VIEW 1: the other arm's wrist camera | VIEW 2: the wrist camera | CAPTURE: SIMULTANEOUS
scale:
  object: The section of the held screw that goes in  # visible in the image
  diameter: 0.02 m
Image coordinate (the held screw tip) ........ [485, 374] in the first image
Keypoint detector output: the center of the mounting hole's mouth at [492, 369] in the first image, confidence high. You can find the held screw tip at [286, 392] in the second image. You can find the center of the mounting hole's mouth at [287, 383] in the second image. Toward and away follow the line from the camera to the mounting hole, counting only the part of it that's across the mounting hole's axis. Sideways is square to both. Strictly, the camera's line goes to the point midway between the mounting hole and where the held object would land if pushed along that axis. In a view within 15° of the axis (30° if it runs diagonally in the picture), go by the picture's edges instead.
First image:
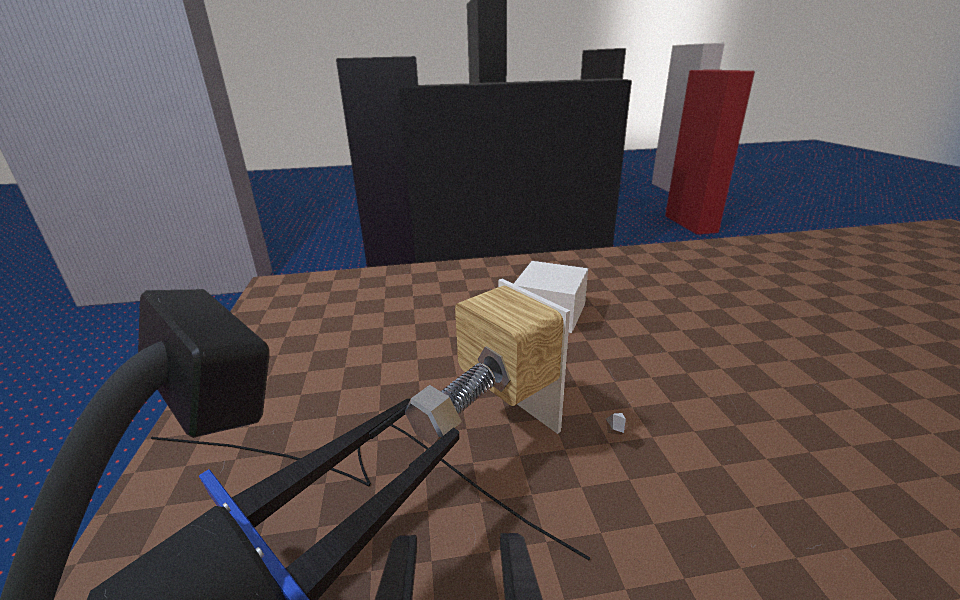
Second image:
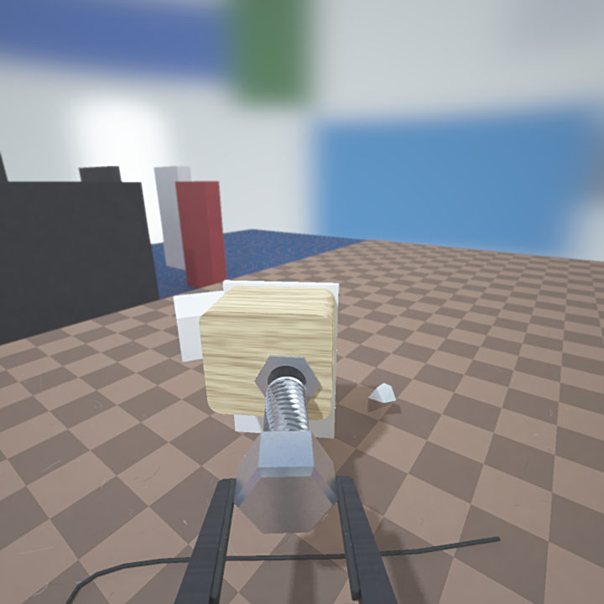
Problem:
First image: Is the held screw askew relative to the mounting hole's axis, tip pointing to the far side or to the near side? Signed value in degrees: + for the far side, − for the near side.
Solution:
4

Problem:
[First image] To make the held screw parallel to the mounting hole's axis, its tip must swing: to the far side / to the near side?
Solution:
near side

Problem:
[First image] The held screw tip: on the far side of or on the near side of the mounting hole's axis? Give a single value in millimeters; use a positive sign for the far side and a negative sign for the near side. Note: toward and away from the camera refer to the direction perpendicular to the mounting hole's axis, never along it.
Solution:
-0.4
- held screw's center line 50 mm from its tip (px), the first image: [433, 415]
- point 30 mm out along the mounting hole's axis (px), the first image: [459, 386]
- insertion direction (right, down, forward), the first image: [0.77, -0.31, 0.55]
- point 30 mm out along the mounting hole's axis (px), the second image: [276, 420]
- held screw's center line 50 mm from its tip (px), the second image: [286, 478]
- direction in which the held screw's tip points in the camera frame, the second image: [-0.04, -0.39, 0.92]
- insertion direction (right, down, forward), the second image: [0.11, -0.33, 0.94]
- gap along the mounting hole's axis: 7.7 mm
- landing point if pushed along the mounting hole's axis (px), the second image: [288, 383]
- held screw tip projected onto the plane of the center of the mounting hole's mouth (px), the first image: [493, 370]
